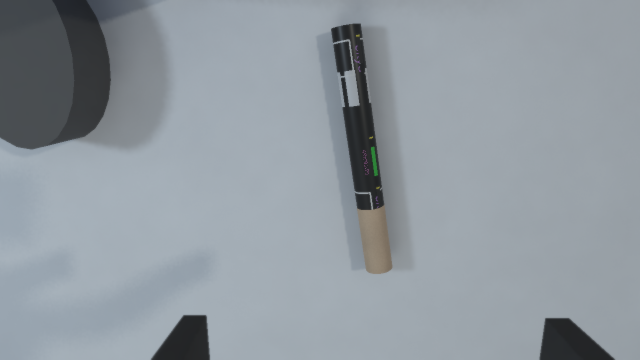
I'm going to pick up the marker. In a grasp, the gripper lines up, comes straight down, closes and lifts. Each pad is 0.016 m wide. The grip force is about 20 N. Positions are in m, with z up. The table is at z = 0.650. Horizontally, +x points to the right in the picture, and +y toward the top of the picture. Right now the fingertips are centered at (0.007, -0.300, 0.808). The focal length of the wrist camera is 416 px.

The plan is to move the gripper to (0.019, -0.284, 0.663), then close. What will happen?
It slips out of the fingers as they lift.
